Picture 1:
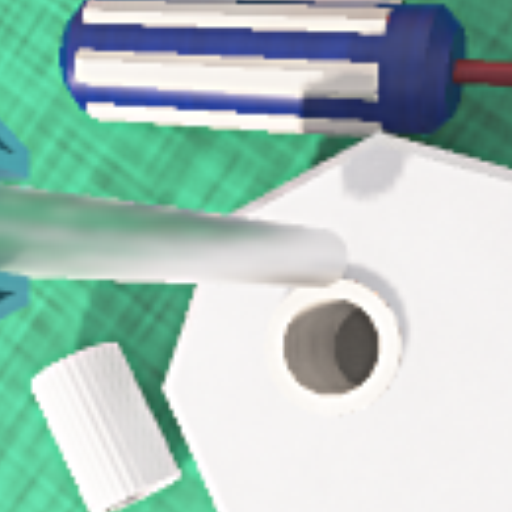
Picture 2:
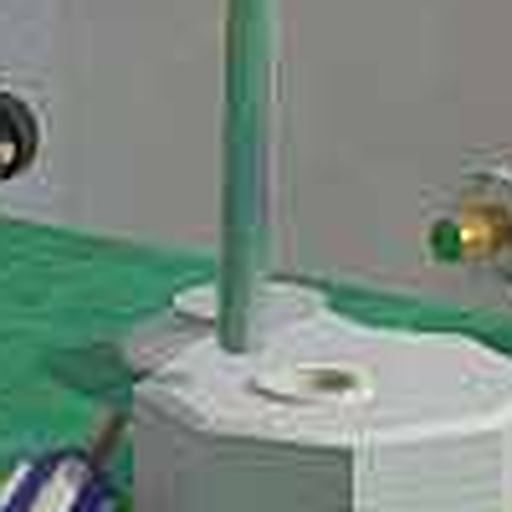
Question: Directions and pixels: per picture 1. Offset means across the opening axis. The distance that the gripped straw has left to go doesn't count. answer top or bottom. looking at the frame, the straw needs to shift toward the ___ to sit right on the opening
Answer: bottom

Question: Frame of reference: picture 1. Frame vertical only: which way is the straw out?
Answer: Toward the top

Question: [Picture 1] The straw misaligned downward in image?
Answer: No

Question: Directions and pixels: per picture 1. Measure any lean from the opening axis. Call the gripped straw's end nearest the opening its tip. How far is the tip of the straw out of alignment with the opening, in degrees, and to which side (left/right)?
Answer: 6.7 degrees, right

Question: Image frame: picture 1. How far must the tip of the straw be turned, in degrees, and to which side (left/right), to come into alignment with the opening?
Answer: 6.7 degrees, left

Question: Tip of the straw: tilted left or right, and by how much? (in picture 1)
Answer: Right by 6.7°
